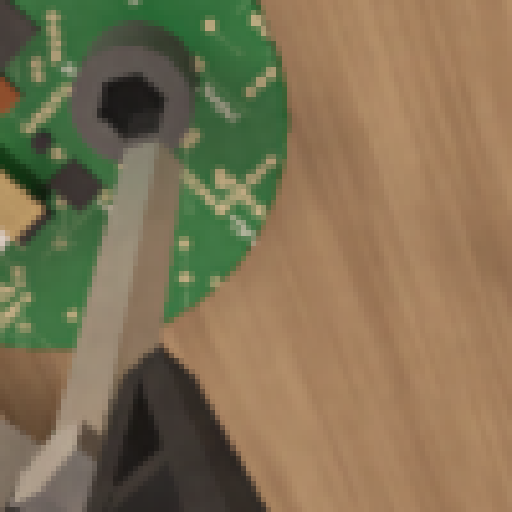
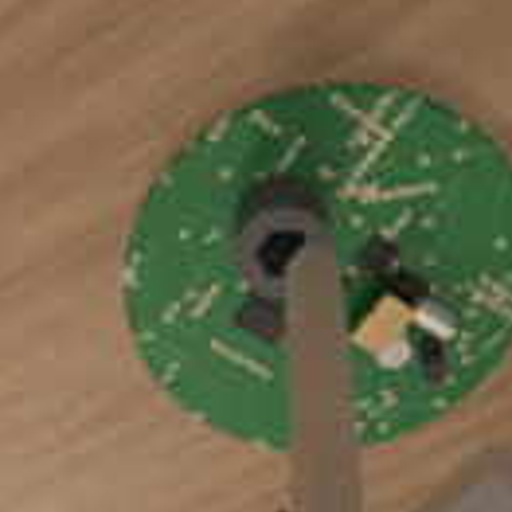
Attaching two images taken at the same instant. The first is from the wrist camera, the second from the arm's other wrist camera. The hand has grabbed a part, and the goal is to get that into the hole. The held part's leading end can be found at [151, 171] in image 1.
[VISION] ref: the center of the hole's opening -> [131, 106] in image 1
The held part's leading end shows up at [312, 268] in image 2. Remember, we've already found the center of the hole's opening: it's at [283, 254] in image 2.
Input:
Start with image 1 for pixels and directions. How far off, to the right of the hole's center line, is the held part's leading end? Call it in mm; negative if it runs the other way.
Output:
4.7
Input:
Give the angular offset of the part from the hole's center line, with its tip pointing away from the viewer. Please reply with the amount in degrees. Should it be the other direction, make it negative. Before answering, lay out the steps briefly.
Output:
Tip at [151, 171]
50 mm back along its center line: [117, 344]
If it were straight, that would be at [104, 357]
The difference has a component of 15.9 px toward the viewer
At about 8.86 px/mm, that's 15.9 / 8.86 = 1.8 mm
Its back end leans asin(1.8 / 50) = 2° that way, so its tip points away from the viewer
Final answer: 2
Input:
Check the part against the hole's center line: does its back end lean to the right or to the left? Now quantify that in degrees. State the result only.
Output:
right, 1°
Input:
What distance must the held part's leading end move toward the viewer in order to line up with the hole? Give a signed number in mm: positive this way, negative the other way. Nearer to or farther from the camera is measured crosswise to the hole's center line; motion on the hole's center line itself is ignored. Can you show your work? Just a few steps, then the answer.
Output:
Image 1: tip at [151, 171], hole at [131, 106]
Image 2: tip at [312, 268], hole at [283, 254]
Let g be the gap along the axis, d the offset away from image 1's camera, and s the offset to the right in image 1
s ≈ 4.7 mm
In image 1 it looks 6.9 mm out along the axis: 0.34 g + 0.94 d - 0.03 s = 6.9
In image 2 it looks 2.6 mm out along the axis: 0.5 g + 0.21 d - 0.84 s = 2.6
Solving: g = 11.7 mm, d = 3.2 mm
Final answer: 3.2
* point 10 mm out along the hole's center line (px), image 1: [123, 132]
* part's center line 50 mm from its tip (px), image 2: [325, 472]
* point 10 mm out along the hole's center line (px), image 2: [286, 287]
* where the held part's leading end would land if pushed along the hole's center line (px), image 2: [308, 229]
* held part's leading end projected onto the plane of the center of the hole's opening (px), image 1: [159, 140]
